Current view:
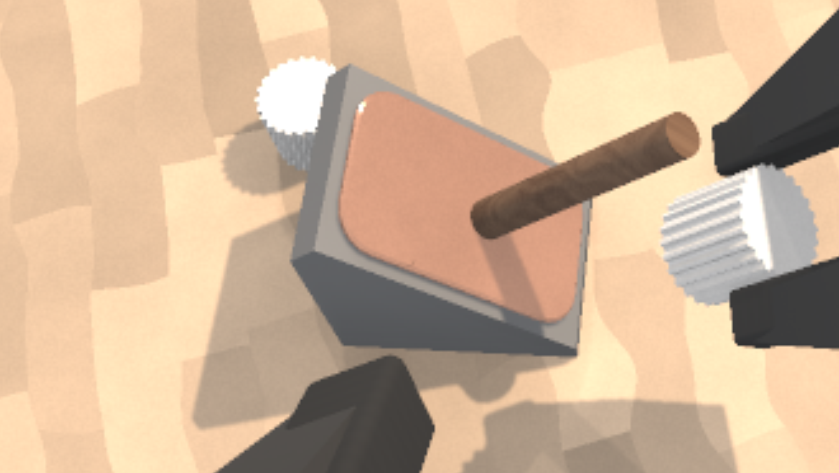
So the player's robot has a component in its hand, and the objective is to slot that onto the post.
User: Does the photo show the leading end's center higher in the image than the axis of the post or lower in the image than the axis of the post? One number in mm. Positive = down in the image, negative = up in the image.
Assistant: 21
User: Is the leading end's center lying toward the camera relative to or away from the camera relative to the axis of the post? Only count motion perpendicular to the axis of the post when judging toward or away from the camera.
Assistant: Toward
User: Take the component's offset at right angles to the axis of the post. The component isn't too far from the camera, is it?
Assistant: No, it isn't.
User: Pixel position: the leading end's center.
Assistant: (700, 249)
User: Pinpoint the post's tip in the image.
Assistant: (683, 134)
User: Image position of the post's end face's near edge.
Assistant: (668, 139)
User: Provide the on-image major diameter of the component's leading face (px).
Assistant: 106 px
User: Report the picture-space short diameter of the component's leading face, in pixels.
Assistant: 69 px
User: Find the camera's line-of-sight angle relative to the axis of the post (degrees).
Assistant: 50 deg
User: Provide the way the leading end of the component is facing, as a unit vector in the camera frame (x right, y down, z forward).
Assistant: [-0.71, 0.29, 0.64]
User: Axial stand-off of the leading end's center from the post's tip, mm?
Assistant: 1 mm
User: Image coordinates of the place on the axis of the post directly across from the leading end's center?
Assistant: (686, 133)
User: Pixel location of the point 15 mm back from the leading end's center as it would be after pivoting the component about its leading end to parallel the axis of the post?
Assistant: (762, 227)
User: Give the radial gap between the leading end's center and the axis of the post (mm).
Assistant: 22 mm
